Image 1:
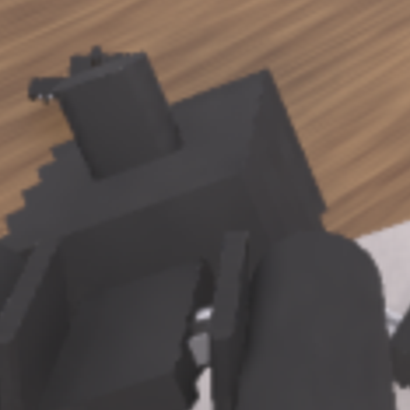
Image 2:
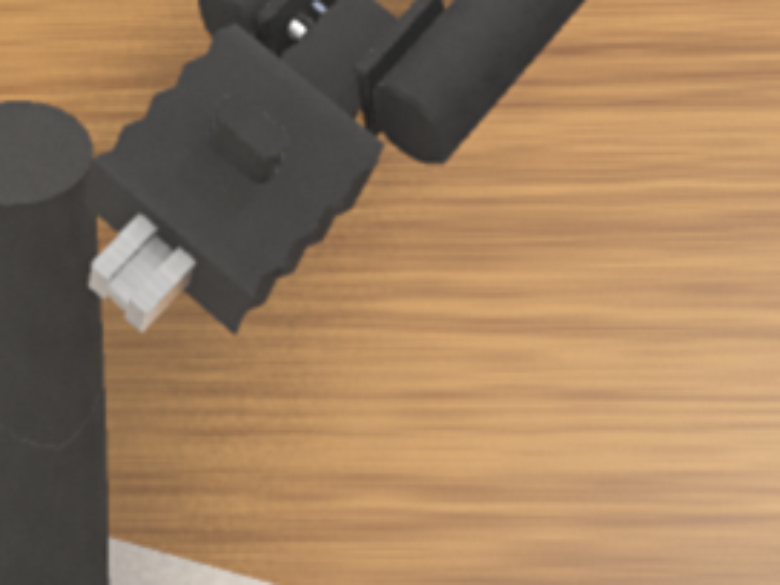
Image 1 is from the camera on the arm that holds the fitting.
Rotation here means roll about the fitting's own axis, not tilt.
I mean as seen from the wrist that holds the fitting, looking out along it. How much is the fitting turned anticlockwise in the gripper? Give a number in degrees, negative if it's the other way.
20
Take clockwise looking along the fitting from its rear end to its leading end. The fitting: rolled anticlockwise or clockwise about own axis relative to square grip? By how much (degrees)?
20 deg anticlockwise
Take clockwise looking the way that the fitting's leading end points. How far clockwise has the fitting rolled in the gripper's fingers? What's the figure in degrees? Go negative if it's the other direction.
-20
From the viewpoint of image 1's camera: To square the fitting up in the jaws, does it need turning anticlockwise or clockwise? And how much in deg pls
20 deg clockwise
